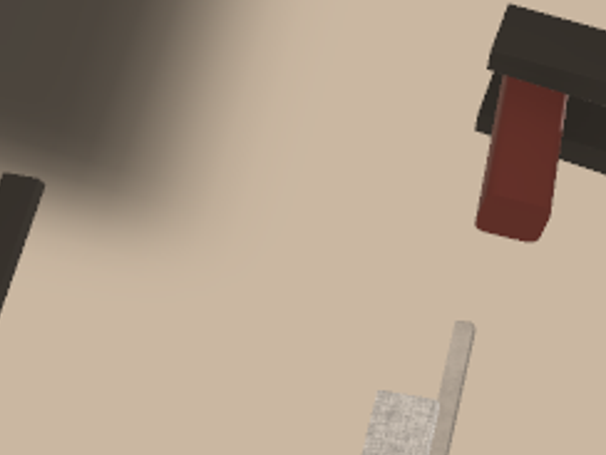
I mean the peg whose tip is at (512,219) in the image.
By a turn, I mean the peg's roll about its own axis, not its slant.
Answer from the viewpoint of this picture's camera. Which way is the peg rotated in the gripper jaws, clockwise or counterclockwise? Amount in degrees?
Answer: 5° clockwise
